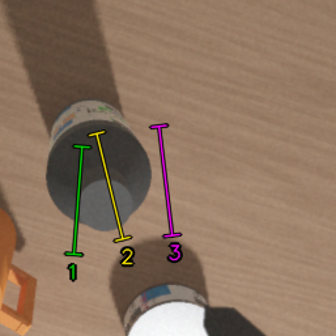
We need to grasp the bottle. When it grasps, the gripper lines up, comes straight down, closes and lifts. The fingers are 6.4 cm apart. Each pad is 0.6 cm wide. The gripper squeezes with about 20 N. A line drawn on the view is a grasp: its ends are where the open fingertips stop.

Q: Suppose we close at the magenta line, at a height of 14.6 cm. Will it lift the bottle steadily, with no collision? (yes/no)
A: no
